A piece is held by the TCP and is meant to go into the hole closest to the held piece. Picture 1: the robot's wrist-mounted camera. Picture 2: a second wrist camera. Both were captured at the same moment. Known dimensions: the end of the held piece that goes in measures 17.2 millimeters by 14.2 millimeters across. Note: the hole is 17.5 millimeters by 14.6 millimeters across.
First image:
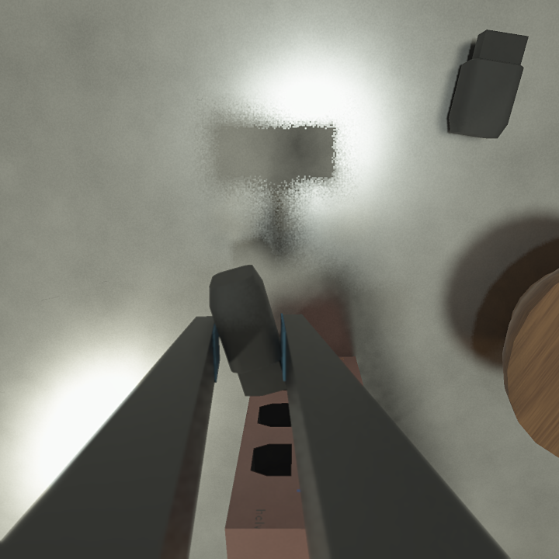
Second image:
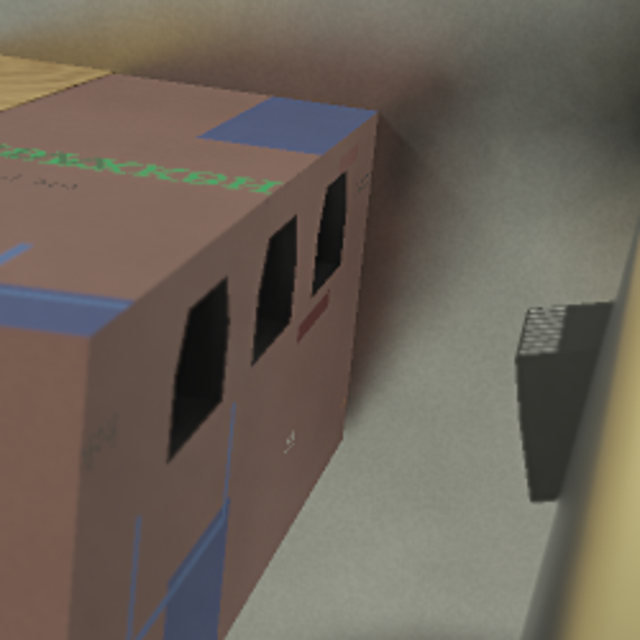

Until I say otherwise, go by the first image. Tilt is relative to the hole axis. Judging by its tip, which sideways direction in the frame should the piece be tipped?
Left
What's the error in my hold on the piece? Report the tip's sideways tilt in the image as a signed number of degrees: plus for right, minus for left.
13°
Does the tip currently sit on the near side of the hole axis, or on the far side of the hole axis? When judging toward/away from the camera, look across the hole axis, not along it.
near side
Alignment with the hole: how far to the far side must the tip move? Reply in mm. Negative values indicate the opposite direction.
+0.9
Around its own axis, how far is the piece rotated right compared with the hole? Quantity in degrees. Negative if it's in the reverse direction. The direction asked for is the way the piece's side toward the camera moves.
+6
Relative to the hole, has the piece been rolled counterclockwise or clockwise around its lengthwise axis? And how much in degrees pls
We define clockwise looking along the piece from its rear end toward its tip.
6 degrees counterclockwise
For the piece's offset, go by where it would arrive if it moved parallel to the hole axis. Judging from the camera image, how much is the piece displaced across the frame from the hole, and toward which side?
1.0 mm toward the left
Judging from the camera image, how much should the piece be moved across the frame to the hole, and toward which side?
1.0 mm toward the right
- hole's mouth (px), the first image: (271, 459)
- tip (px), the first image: (265, 382)
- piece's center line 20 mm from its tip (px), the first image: (248, 330)
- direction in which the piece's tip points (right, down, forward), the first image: [0.26, 0.92, 0.28]
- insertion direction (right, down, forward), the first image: [0.03, 0.96, 0.29]
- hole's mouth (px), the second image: (202, 362)
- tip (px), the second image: (529, 397)
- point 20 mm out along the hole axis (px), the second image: (408, 387)
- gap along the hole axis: 32.0 mm
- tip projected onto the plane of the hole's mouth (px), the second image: (199, 356)
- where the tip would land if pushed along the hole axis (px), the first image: (269, 460)
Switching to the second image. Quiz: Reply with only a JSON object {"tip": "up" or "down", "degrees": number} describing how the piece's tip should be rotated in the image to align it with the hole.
{"tip": "up", "degrees": 12}
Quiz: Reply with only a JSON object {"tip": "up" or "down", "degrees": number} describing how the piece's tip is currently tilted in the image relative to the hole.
{"tip": "down", "degrees": 12}
